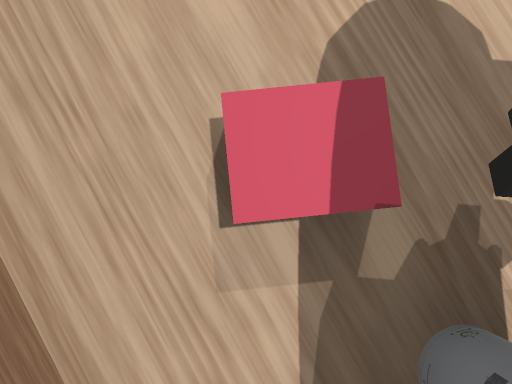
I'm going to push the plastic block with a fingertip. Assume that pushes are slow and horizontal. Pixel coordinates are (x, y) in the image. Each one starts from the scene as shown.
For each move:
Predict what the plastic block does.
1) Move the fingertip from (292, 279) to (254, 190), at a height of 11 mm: It slides, and turns clockwise by about 30° (seen from above).
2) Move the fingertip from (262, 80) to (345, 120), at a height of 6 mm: It slides, and turns clockwise by about 20° (seen from above).
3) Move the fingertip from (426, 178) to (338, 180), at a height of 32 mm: It slides, and turns clockwise by about 15° (seen from above).
